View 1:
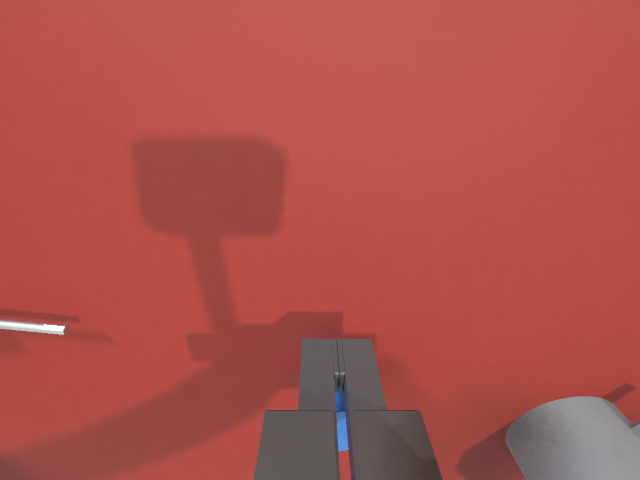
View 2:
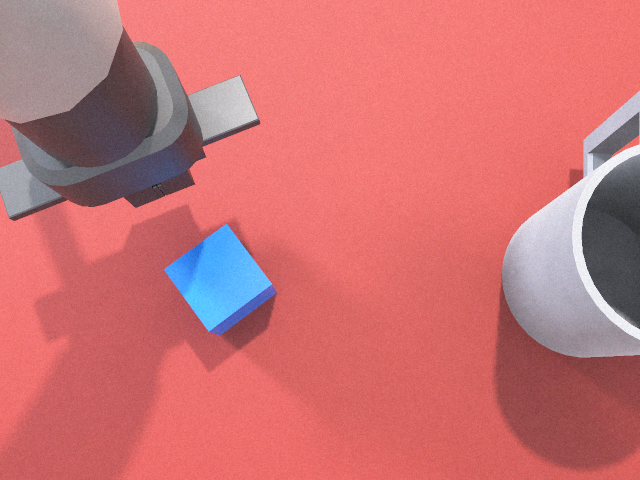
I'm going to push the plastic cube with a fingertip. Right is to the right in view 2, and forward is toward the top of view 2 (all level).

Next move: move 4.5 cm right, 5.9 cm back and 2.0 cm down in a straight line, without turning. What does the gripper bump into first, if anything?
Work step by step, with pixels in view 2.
Path of the gripper's tip: (161, 184) to (256, 310)
Height above the table: 2.9 cm to 0.8 cm
After 2.8 cm, a finger hits the plastic cube at (226, 224).
Answer: The plastic cube
